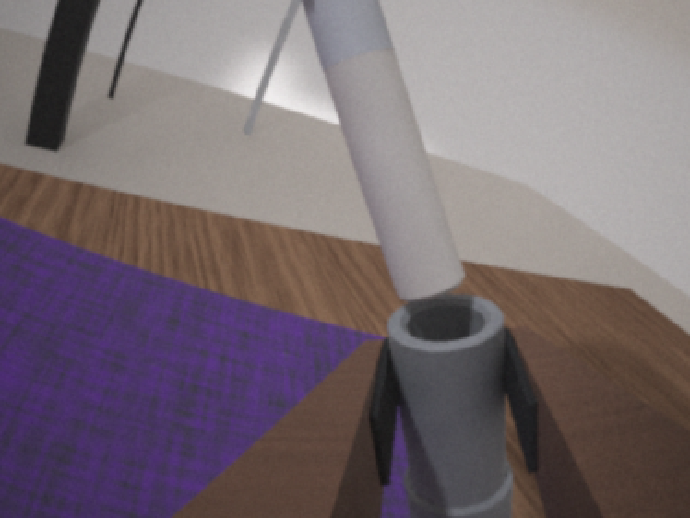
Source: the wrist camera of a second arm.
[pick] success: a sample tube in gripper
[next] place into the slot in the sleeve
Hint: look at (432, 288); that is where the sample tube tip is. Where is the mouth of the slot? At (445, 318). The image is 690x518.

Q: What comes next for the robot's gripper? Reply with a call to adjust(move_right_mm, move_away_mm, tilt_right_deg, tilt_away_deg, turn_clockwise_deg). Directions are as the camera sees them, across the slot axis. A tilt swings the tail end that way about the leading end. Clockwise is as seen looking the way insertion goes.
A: adjust(1.9, -4.5, 12, -6, 0)

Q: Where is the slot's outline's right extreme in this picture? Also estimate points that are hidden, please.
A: (484, 314)

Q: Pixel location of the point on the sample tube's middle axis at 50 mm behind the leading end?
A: (349, 31)

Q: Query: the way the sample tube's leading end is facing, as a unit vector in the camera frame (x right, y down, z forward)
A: [0.30, 0.94, 0.17]

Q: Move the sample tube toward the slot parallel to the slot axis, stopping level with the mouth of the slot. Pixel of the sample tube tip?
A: (434, 308)

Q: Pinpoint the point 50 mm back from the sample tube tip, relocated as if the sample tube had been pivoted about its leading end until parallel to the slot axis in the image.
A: (408, 14)

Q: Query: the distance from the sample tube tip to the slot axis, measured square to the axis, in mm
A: 5 mm
